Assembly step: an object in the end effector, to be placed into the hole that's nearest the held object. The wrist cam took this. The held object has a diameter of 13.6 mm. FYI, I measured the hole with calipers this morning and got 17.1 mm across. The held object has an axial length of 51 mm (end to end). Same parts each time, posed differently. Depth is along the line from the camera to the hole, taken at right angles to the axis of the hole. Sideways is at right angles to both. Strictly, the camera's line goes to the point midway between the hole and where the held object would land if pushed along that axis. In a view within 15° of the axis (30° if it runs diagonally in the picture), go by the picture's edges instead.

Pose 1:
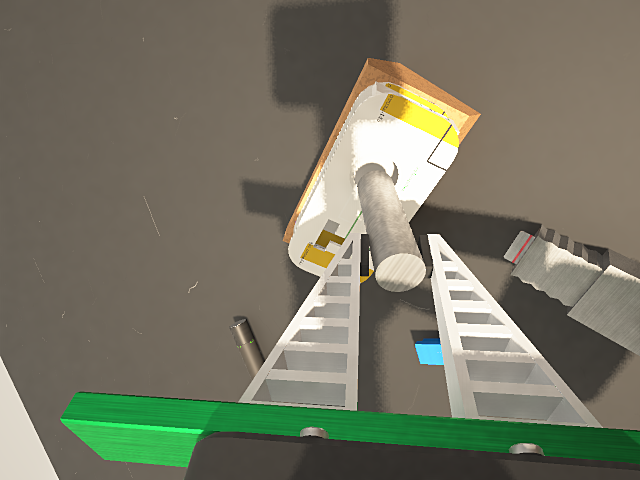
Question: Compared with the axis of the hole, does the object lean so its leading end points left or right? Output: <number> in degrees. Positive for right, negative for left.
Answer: -7

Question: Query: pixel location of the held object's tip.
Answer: (375, 186)

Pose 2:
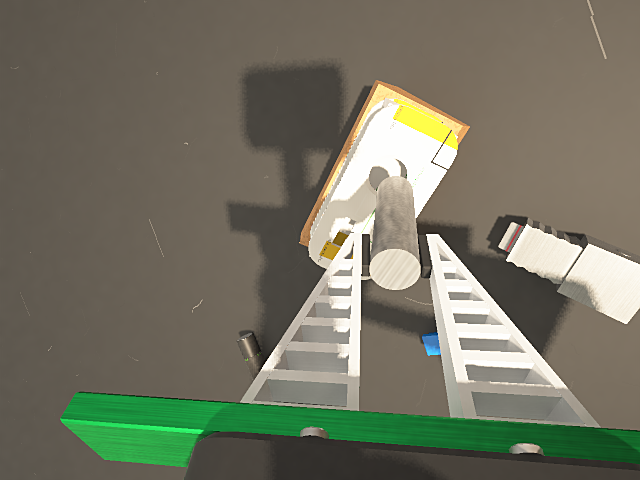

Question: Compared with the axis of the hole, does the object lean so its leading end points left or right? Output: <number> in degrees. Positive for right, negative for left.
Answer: 8

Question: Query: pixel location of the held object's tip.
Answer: (394, 192)

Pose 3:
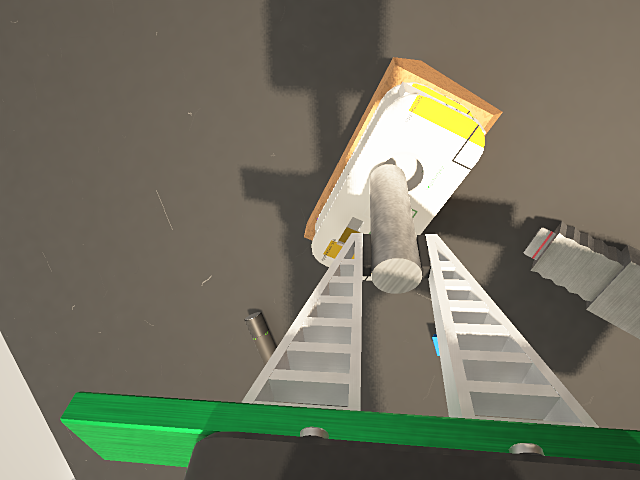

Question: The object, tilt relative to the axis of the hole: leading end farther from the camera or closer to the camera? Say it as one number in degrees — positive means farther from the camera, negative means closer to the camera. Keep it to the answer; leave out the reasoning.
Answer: -2

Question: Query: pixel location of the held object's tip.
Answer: (387, 180)

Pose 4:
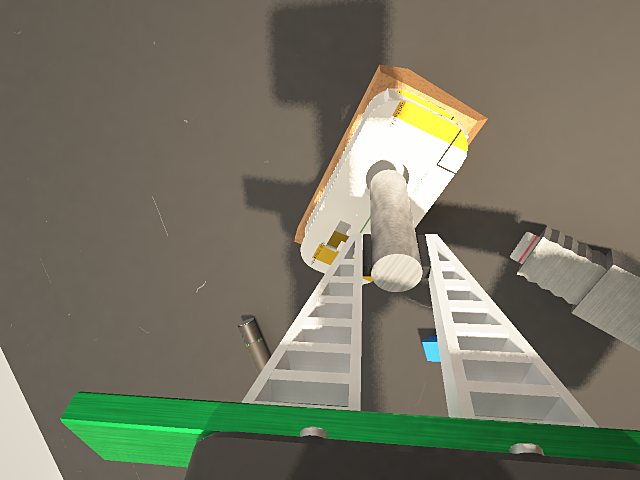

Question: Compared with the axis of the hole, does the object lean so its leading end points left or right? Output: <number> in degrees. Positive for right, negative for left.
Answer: 0

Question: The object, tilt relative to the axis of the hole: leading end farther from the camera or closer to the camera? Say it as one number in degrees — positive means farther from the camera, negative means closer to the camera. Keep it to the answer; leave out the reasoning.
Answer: 0

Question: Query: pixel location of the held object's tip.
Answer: (388, 186)

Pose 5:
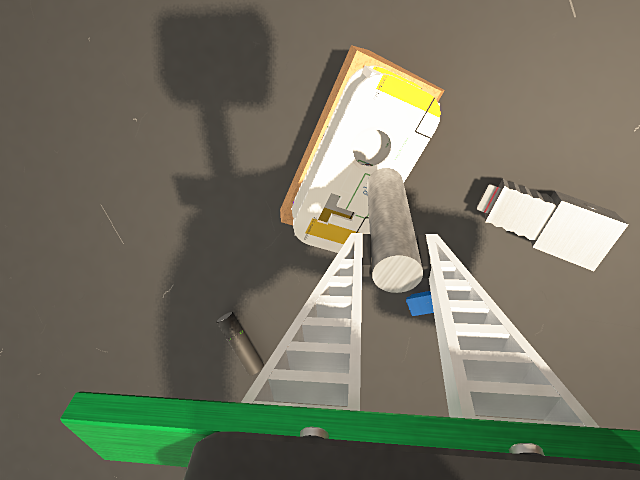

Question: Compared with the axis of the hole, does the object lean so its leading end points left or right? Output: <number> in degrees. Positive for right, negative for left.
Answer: 10

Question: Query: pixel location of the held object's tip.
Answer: (385, 184)
